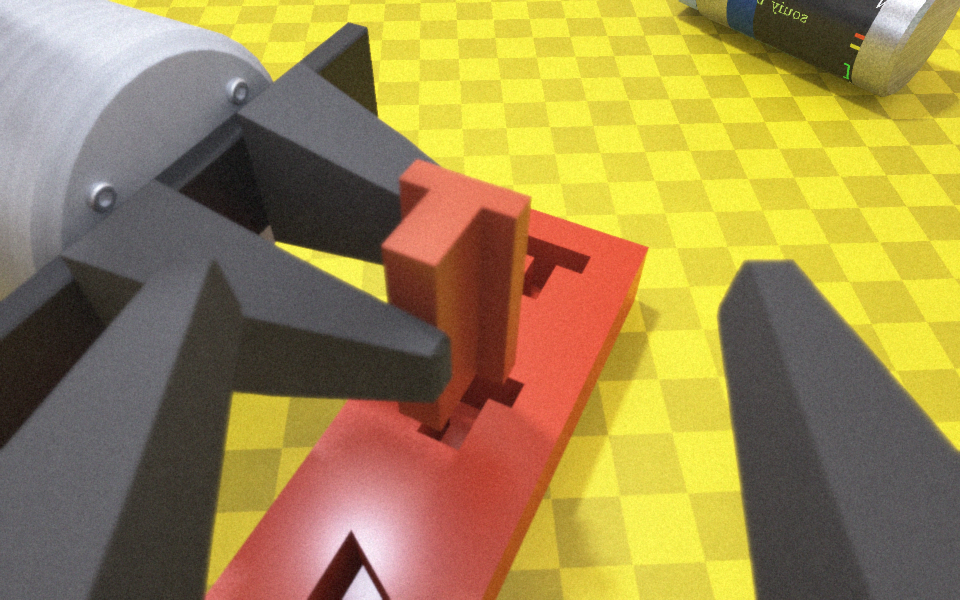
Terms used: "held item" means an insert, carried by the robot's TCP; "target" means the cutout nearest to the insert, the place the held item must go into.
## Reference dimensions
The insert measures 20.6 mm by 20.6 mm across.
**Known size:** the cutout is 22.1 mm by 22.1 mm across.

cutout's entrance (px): (460, 402)
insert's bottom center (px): (445, 382)
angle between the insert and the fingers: 90°
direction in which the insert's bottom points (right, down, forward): [-0.02, 0.68, 0.73]
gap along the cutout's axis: 21 mm
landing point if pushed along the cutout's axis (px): (448, 437)
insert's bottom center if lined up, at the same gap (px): (459, 345)
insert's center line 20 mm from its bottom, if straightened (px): (442, 317)
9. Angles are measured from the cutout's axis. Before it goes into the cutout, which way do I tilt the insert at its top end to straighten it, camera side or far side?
Camera side
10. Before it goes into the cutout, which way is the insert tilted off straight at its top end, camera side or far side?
Far side
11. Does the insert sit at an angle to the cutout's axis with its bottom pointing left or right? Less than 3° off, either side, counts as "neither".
neither
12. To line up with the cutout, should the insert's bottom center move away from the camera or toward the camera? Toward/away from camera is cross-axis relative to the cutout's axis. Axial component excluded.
away
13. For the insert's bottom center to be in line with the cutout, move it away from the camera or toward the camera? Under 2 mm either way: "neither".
away
